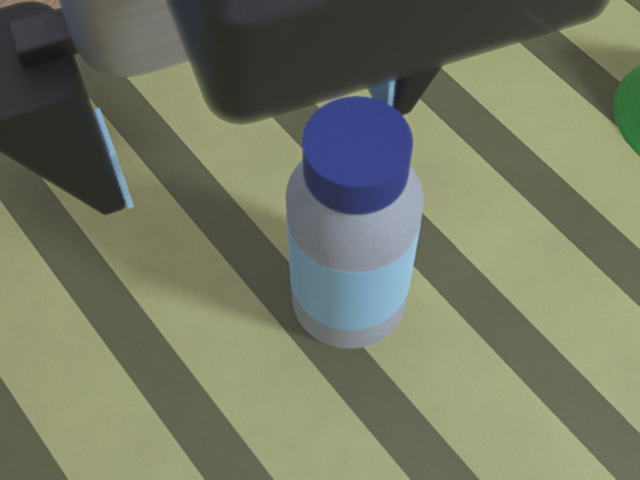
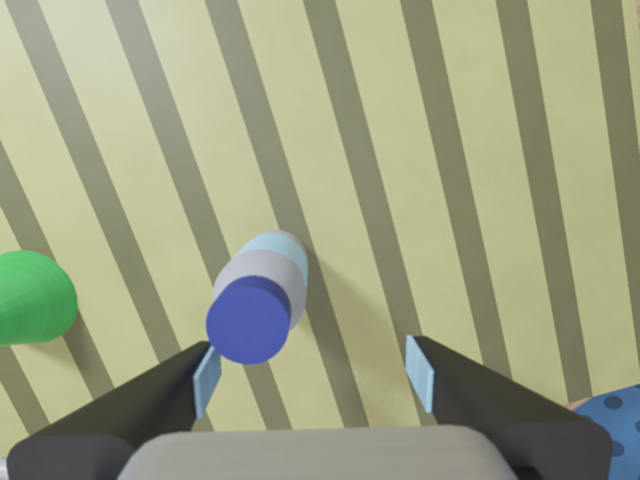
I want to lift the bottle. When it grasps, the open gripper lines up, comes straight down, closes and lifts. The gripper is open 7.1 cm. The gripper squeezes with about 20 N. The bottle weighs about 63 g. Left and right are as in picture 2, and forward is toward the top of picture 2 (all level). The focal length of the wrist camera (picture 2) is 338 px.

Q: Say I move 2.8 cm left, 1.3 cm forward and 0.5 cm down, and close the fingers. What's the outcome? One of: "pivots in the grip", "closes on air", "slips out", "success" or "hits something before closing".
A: success

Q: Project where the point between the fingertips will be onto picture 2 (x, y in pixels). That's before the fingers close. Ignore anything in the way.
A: (242, 317)

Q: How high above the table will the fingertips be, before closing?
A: 7.1 cm
